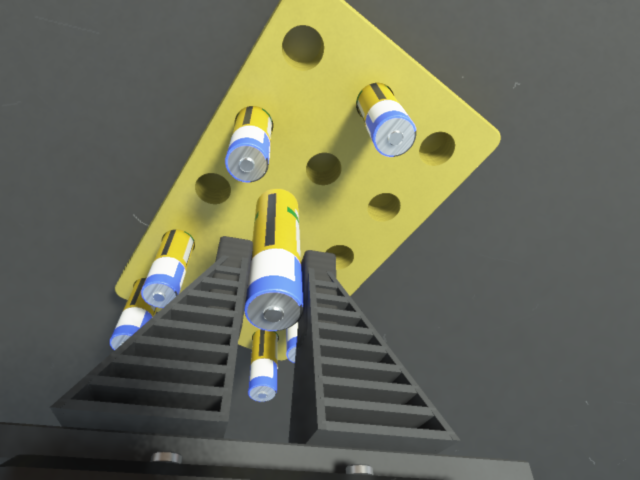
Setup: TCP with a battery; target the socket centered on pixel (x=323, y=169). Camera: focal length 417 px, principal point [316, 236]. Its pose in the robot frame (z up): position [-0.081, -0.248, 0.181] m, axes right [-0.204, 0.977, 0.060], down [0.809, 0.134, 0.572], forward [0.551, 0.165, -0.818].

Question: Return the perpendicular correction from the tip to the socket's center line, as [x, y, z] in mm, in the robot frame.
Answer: [2.7, 20.1, 0.0]

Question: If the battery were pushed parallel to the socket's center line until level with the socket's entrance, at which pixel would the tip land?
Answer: [278, 155]

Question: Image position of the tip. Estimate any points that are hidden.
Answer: [277, 206]

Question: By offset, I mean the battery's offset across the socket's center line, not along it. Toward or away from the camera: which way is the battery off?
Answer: Toward the camera

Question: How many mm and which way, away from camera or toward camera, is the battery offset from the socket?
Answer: 8 mm toward the camera.

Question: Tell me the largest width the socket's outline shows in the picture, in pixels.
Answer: 36 px

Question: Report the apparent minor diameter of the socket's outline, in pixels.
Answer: 32 px

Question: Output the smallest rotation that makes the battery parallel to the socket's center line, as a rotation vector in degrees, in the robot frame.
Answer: [0, 0, 0]

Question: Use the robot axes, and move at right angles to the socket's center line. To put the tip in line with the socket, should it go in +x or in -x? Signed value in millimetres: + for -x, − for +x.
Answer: -3

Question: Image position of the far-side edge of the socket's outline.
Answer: [324, 185]

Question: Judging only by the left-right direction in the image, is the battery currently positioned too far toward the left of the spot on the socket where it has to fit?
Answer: Yes

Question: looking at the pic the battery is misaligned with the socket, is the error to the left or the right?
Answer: to the left

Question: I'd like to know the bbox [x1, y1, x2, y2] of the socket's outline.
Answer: [305, 152, 341, 185]

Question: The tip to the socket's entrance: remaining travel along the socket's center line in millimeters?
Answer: 42 mm

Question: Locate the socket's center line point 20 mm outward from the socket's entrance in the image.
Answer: [327, 191]

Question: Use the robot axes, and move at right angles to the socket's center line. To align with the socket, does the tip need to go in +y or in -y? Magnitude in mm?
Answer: +y, 20 mm

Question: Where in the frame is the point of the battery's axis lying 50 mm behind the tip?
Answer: [273, 312]

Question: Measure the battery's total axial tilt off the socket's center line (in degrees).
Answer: 0.0°

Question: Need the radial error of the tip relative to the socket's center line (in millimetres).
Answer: 20 mm
